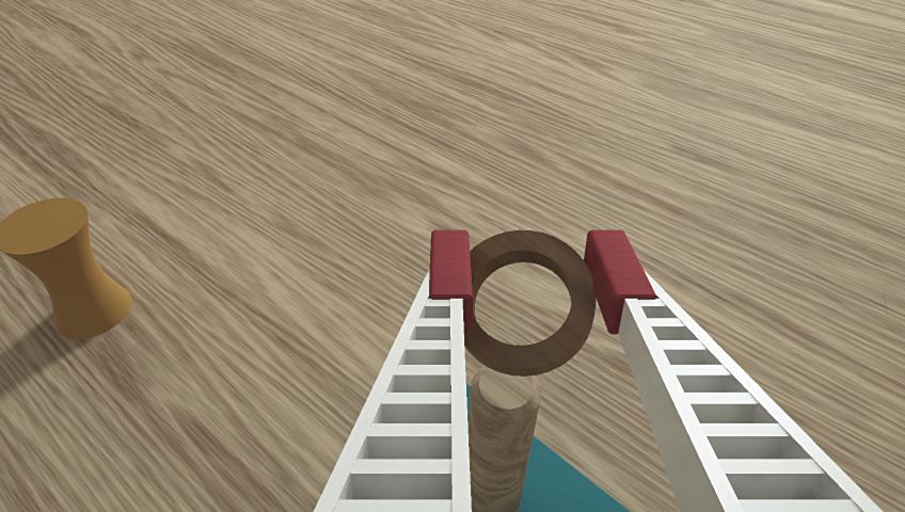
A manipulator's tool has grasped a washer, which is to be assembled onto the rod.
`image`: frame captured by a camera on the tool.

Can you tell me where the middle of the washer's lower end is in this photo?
(522, 306)
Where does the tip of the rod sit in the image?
(506, 385)
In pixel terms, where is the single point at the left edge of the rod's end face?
(479, 380)
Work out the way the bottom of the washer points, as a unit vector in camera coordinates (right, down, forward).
[0.18, 0.41, 0.90]
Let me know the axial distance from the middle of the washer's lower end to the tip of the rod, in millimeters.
34.3 mm
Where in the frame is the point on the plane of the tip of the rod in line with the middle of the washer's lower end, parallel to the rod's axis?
(509, 405)
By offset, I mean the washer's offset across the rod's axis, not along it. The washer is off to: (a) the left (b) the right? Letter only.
b
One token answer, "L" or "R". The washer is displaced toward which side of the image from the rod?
R
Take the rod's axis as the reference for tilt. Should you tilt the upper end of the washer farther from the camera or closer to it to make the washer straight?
farther
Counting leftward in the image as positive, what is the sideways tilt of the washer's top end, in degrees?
6°
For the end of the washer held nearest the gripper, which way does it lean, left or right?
left
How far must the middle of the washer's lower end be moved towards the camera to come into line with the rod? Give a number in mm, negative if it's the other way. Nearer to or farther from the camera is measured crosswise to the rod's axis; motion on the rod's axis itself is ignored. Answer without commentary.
-5.4
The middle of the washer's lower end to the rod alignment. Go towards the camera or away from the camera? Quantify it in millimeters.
away, 5.4 mm
